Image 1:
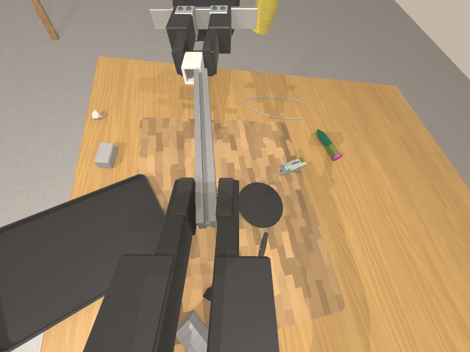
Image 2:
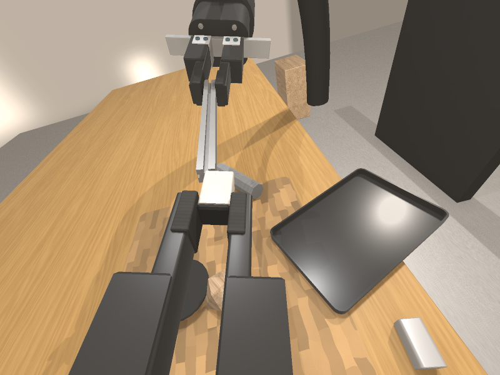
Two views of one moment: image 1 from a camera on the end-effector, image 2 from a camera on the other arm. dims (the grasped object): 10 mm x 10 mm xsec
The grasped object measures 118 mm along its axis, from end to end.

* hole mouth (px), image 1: (192, 76)
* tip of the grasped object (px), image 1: (201, 75)
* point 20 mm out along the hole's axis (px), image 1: (188, 92)
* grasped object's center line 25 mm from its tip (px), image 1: (202, 96)
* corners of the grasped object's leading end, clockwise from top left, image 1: (193, 69), (207, 68), (208, 80), (196, 81)
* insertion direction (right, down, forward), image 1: [0.02, -0.87, 0.50]
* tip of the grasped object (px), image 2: (206, 175)
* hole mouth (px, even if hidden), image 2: (220, 180)
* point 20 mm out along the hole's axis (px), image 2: (224, 156)
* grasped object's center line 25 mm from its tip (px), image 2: (208, 147)
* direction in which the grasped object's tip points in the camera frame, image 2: [0.10, 0.75, -0.66]
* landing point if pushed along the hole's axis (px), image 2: (206, 177)
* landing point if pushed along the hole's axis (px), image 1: (201, 74)
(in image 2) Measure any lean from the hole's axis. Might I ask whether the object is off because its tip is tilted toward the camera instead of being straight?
Yes
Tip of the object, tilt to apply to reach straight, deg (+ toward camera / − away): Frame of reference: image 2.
-2°
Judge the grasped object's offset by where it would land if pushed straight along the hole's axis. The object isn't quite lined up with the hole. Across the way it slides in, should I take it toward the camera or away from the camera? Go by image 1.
away
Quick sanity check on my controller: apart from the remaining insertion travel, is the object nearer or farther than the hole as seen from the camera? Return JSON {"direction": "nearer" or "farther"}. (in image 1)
{"direction": "nearer"}
